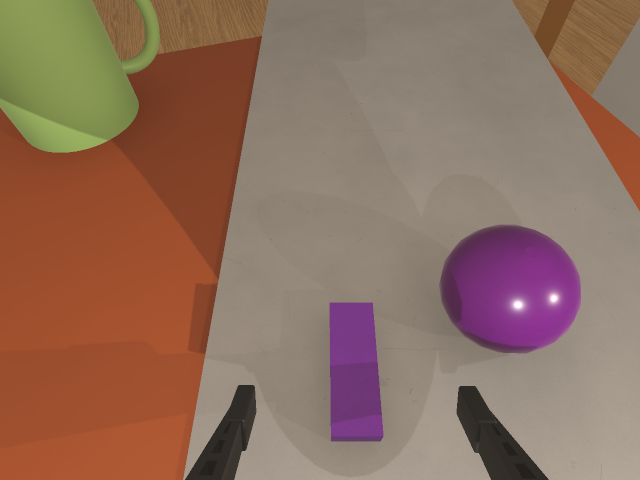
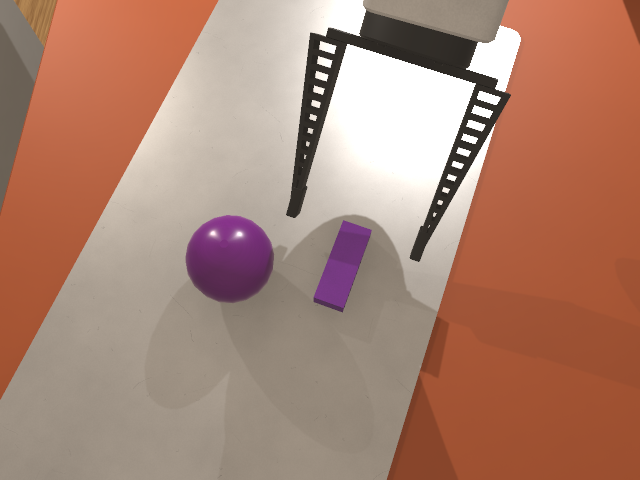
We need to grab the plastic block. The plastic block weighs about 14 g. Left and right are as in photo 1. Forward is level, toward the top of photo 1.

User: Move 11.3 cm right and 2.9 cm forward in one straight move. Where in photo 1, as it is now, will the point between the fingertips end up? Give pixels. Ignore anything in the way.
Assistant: [611, 327]

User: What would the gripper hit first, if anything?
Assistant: The ball
